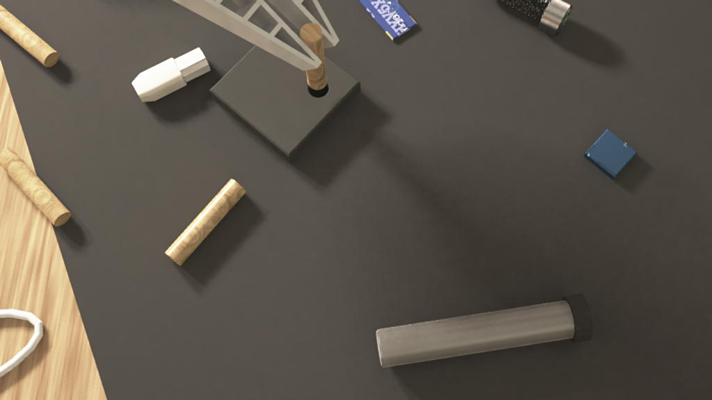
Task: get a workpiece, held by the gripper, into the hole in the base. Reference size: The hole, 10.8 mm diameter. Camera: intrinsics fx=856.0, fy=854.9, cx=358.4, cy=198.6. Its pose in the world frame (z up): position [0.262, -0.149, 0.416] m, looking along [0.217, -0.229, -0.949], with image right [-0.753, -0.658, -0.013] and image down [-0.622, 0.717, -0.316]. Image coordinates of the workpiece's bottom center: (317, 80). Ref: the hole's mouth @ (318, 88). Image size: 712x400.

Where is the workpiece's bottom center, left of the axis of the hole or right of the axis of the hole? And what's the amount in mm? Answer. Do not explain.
0 mm
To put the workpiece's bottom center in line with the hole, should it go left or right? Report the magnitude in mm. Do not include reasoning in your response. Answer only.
0 mm
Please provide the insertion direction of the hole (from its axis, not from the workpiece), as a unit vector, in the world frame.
[0.00, 0.00, -1.00]
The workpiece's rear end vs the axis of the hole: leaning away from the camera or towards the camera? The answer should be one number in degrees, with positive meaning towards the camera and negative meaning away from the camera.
0
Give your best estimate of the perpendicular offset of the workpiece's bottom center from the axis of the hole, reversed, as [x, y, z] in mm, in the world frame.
[0.1, -0.2, 0.0]
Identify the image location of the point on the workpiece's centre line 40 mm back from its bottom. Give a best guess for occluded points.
(312, 42)
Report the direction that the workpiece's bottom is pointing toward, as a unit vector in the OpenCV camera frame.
[0.01, 0.32, 0.95]
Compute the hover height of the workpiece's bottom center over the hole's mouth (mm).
9 mm
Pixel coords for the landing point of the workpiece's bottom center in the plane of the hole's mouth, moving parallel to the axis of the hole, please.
(318, 88)
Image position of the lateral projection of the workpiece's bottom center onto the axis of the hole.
(317, 80)
